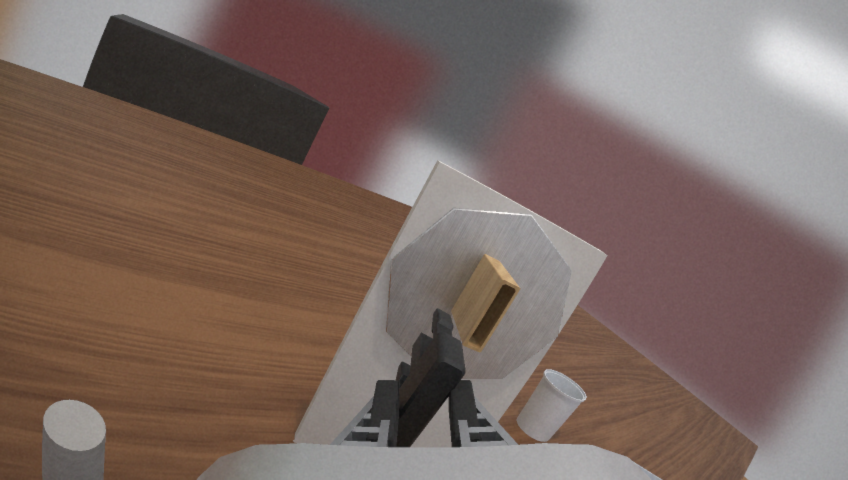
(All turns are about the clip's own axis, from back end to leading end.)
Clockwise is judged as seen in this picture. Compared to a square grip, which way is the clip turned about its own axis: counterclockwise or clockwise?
Clockwise

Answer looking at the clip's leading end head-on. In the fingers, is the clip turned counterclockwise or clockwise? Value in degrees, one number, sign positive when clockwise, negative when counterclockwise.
-31

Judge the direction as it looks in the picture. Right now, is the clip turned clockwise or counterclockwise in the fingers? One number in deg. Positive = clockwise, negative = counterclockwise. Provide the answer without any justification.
31

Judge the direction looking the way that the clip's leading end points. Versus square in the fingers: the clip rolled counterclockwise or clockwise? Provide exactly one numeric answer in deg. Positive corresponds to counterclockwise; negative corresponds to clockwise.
-31
